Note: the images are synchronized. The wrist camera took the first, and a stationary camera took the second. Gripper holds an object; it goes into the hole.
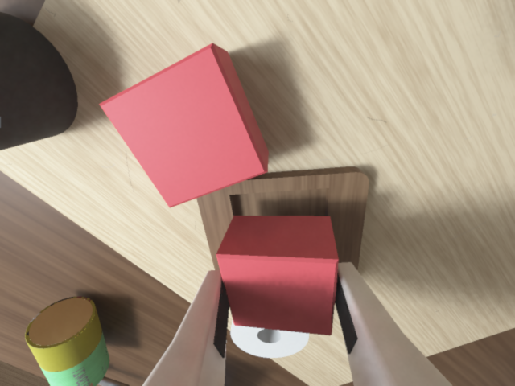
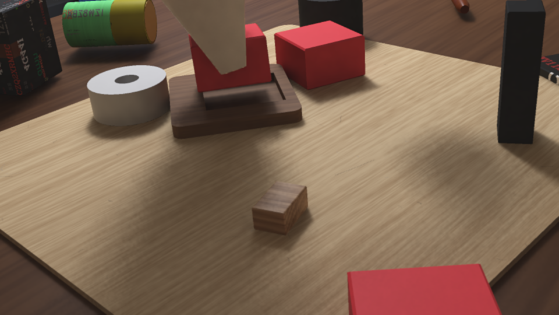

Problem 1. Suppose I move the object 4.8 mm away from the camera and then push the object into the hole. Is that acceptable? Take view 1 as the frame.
Not yet. That move goes the wrong way. Swing the object's back end 6° right, pivoting on its leading end. Move the object 4.8 mm toward the camera. Then slide it straight in.
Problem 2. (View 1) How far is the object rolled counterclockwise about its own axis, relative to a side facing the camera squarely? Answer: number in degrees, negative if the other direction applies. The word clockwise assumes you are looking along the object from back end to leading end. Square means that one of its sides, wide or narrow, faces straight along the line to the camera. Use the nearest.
7
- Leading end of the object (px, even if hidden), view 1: (282, 250)
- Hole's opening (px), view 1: (280, 231)
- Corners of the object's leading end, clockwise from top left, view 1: (236, 216), (327, 216), (323, 282), (247, 277)
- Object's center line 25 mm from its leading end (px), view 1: (277, 298)
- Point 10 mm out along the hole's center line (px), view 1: (281, 245)
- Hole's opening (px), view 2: (241, 90)
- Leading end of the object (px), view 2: (231, 78)
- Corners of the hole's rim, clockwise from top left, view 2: (201, 82), (273, 72), (286, 99), (206, 110)
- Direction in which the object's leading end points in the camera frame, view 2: [0.12, 0.92, 0.36]
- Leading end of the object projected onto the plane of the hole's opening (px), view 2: (233, 91)
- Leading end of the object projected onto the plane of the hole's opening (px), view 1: (281, 239)
